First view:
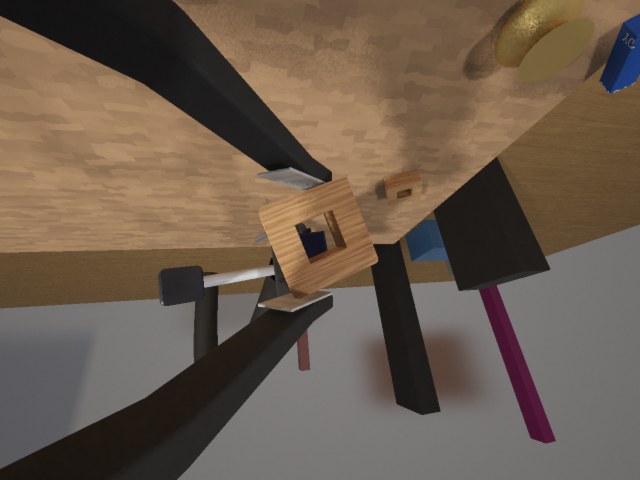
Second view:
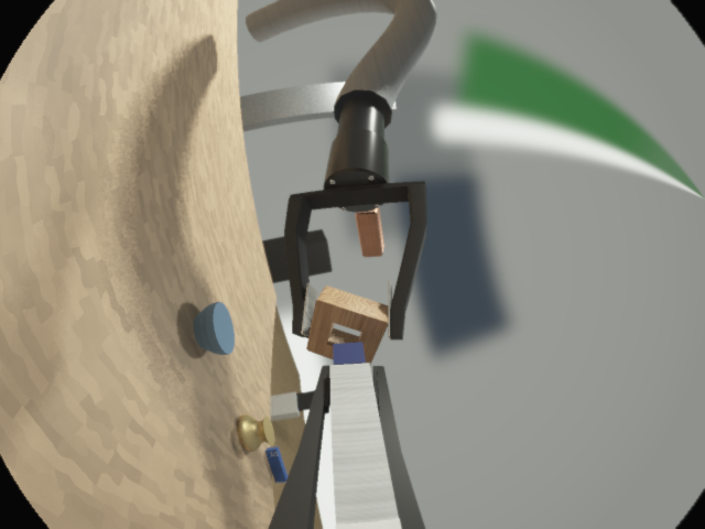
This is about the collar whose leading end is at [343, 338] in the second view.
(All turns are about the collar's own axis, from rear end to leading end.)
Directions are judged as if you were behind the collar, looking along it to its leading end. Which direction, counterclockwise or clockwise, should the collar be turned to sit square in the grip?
Clockwise
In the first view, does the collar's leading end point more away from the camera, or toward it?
Away
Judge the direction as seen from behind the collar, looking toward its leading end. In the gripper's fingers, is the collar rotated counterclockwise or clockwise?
Counterclockwise
